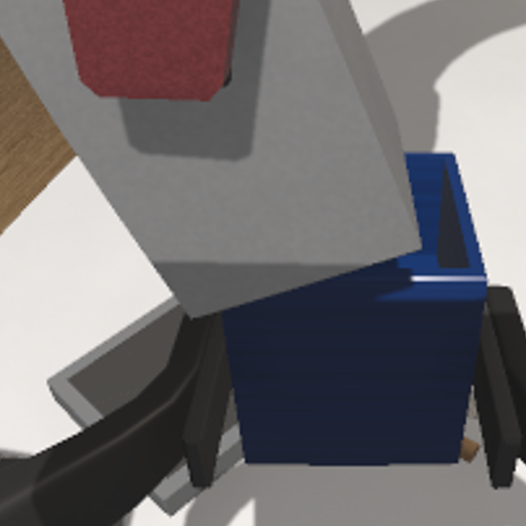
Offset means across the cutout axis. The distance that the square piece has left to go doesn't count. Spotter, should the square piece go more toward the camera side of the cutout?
No
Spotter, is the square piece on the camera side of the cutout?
Yes
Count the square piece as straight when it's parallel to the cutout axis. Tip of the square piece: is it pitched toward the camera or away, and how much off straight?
Away, 5°
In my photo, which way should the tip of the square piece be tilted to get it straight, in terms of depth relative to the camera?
Toward the camera
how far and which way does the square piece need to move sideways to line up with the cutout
5.2 mm right
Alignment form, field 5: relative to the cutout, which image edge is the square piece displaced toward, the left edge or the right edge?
Left edge
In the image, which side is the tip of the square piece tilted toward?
Right
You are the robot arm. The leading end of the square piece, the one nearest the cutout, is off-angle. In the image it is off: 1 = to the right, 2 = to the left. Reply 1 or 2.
1
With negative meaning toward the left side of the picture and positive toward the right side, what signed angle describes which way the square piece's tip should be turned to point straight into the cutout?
-21°
